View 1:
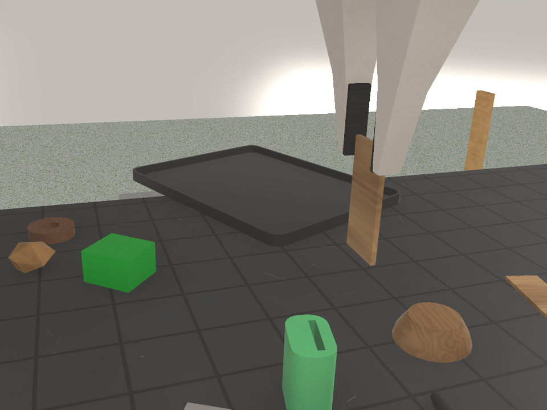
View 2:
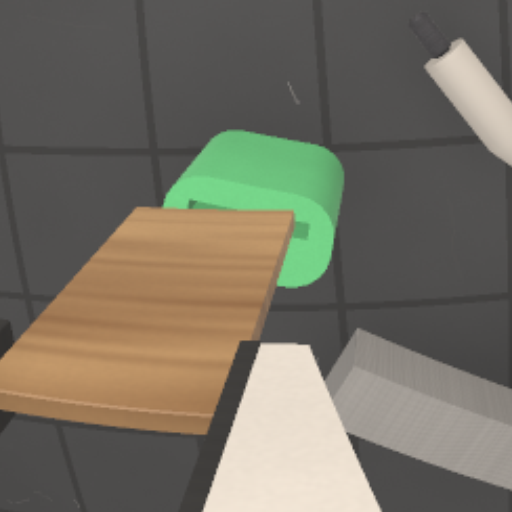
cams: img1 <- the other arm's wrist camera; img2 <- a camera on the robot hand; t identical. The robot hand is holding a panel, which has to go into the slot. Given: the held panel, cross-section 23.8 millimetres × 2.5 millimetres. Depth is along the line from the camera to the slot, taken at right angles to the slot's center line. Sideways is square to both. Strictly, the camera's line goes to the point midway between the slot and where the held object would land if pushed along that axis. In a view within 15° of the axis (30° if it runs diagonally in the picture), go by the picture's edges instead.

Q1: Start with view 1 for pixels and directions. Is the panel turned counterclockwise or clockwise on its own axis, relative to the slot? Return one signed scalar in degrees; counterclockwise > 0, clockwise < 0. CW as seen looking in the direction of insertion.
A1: 12
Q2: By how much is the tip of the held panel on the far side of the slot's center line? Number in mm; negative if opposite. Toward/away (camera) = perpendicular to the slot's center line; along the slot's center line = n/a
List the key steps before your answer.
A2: View 1: tip at (360, 254), slot at (316, 334)
View 2: tip at (214, 216), slot at (247, 220)
Let g be the gap along the axis, d the offset away from view 1's camera, and s the offset to the right in view 1
s ≈ 16.8 mm
In view 1 it looks 37.1 mm out along the axis: 0.84 g + 0.55 d - 0.02 s = 37.1
In view 2 it looks -4.6 mm across the axis (right is positive): -1.0 d - 0.01 s = -4.6
Solving: g = 41.7 mm, d = 4.4 mm
Answer: 4.4
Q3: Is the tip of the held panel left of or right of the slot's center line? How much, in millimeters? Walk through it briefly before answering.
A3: Tip at (360, 254), slot at (316, 334)
Gap along the axis ≈ 41.8 mm
Pushed straight in, it lands at (352, 333)
Its miss has a component of 35.8 px right
Scale that way ≈ 2.13 px/mm
Offset = 35.8 / 2.13 = 16.8 mm
Answer: Right, 16.8 mm
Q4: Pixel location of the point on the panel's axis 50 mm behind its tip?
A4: (370, 146)
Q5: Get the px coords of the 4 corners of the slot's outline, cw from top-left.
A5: (307, 320), (315, 320), (325, 350), (317, 350)
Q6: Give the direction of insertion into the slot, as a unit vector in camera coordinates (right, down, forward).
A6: [-0.04, 0.94, 0.35]
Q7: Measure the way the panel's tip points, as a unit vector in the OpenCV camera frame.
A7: [-0.04, 0.94, 0.35]
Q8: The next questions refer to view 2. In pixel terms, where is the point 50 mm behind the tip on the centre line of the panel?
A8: (103, 402)
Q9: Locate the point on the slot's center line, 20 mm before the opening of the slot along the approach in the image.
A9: (228, 259)
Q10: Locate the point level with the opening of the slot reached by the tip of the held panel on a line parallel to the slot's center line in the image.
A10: (259, 141)
